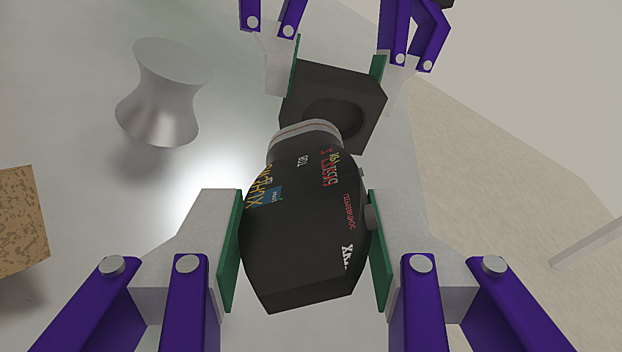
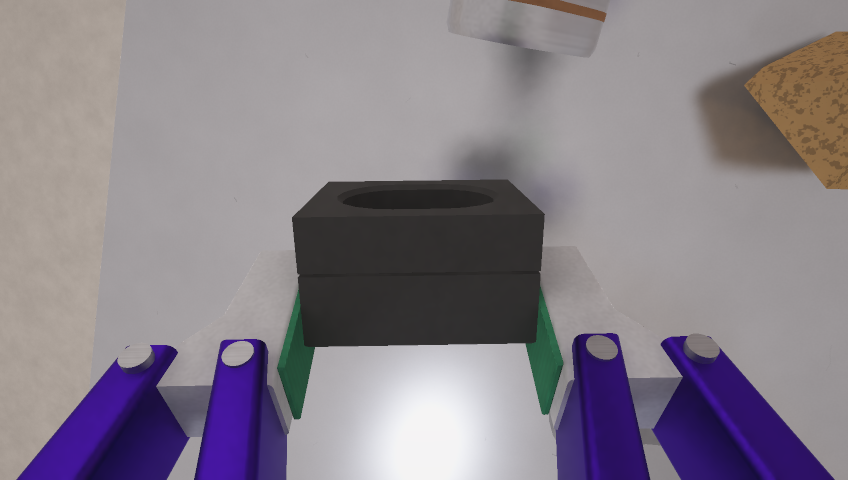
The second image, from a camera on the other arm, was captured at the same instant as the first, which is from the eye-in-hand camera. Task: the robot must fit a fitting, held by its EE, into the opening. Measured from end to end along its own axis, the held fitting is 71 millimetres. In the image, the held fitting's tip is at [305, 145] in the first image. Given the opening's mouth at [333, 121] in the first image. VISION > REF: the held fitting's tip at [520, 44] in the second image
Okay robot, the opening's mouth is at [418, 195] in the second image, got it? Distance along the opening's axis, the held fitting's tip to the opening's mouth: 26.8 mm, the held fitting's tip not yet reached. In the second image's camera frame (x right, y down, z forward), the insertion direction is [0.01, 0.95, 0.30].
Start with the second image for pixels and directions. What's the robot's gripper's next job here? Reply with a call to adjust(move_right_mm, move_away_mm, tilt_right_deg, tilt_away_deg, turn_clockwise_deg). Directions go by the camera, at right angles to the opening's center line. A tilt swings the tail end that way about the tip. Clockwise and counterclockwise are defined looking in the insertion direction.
adjust(-18.2, 1.1, -11, 8, 34)
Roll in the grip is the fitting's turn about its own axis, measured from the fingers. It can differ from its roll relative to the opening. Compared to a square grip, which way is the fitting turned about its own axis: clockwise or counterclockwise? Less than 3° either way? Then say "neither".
counterclockwise
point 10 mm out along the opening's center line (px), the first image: [338, 134]
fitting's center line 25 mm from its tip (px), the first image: [305, 179]
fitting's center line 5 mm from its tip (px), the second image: [527, 13]
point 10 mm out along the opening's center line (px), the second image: [417, 143]
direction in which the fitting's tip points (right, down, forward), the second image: [-0.17, 0.89, 0.43]
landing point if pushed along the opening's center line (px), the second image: [513, 197]
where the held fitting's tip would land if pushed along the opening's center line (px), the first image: [297, 109]
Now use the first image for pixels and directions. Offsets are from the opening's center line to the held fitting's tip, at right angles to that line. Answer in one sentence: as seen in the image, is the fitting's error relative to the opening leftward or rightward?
Its error is leftward.
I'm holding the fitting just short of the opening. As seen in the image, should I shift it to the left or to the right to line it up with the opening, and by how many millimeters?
To the right, 14.0 mm
